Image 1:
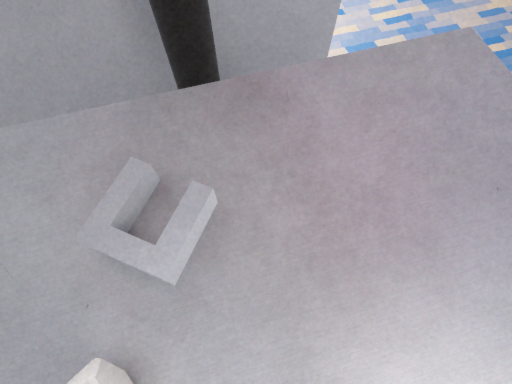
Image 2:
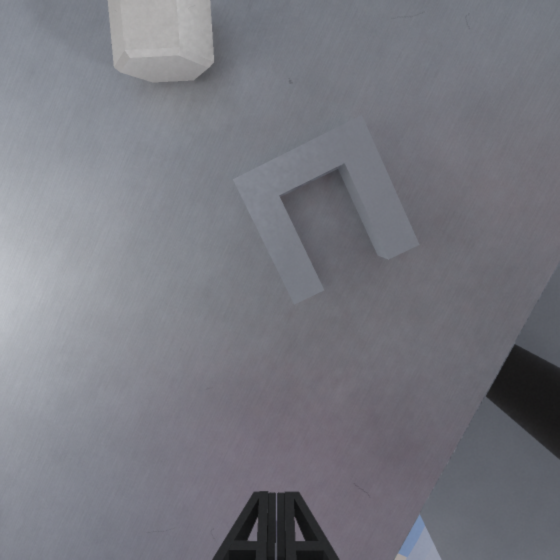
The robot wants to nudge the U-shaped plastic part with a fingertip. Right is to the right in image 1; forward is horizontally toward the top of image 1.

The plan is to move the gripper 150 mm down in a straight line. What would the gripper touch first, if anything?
Nothing
